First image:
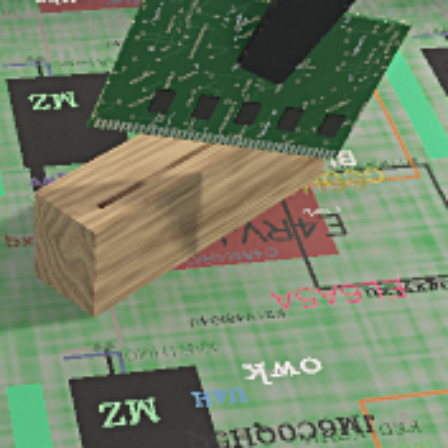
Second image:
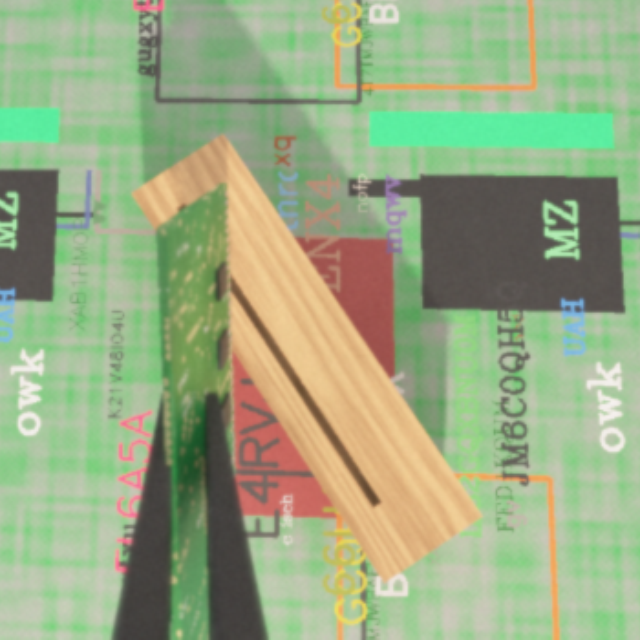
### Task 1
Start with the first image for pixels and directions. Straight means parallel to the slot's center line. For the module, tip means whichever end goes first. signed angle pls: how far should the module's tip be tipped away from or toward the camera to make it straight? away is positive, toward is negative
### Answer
-5°
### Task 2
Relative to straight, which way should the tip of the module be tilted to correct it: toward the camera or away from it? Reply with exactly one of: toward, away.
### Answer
toward
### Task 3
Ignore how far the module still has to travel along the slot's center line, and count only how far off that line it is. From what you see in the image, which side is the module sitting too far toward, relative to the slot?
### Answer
The right
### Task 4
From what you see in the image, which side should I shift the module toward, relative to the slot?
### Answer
The left
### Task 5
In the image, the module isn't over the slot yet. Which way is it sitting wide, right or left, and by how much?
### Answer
Right, 5.7 mm
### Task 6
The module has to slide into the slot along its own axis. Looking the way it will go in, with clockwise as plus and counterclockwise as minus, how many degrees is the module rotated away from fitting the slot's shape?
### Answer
+33°
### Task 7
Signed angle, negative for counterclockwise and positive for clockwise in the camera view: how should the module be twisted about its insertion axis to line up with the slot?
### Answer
-33°
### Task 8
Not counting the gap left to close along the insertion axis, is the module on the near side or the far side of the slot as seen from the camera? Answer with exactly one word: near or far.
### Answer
near
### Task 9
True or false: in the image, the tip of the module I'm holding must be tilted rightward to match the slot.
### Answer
True
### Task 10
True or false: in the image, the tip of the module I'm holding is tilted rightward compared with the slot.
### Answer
False
